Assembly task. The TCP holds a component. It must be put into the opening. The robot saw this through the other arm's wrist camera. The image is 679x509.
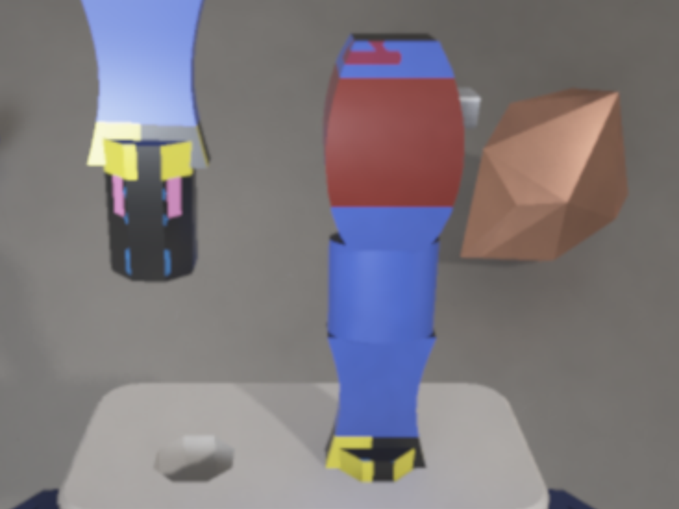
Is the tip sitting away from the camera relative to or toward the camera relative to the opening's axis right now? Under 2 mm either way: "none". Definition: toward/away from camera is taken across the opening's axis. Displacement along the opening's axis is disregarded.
none
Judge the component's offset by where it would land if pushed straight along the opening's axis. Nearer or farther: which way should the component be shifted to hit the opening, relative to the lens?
Nearer
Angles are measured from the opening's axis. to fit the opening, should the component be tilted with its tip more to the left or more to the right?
right
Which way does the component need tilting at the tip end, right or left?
Right
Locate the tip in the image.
(155, 266)
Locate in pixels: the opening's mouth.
(194, 458)
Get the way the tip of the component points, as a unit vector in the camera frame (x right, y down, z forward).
[-0.04, 0.91, 0.40]
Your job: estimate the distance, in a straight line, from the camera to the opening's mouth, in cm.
11.4 cm
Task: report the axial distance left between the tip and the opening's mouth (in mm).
28
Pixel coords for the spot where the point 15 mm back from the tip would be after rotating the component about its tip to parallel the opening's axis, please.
(145, 146)
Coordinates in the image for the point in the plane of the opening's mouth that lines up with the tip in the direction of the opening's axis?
(170, 456)
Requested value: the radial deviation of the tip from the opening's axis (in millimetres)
3
